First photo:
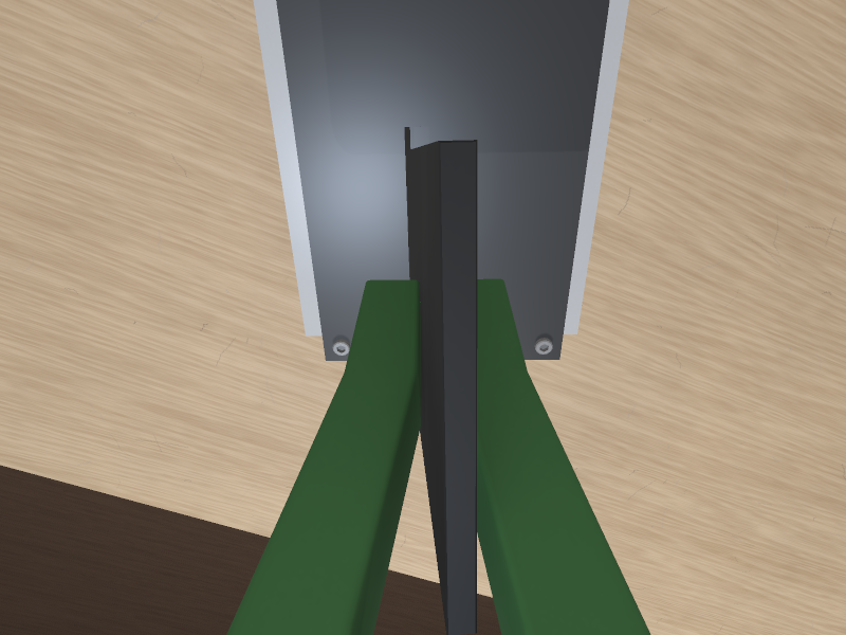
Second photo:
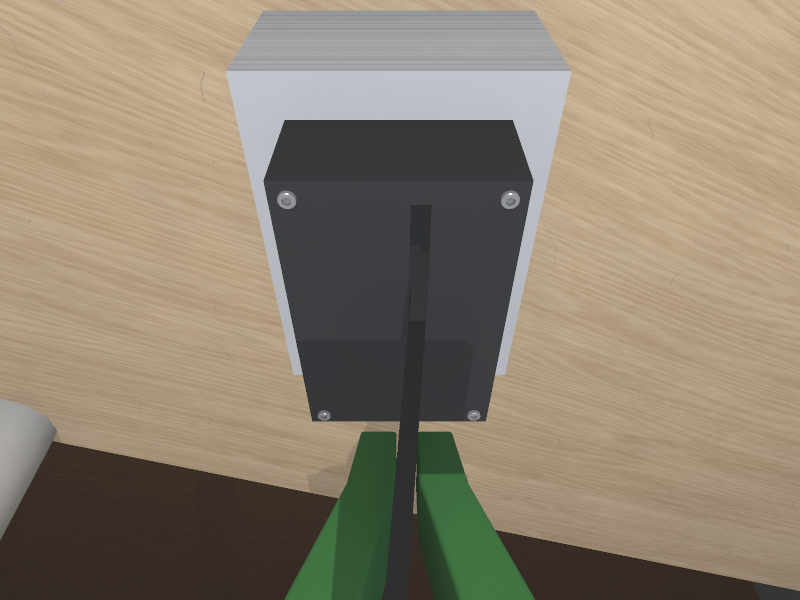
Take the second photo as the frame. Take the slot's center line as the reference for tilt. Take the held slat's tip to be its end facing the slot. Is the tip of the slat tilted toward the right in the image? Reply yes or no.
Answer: yes

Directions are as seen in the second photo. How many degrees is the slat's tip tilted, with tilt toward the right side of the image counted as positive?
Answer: 6°

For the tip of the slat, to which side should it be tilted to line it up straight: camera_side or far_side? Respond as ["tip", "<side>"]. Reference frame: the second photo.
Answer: ["tip", "far_side"]

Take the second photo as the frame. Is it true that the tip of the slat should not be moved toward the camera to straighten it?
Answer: Yes

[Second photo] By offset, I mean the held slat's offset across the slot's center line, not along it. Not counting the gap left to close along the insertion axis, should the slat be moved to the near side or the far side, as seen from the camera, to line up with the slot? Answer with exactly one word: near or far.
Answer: far

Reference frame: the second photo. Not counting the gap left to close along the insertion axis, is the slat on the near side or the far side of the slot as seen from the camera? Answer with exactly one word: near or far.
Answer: near
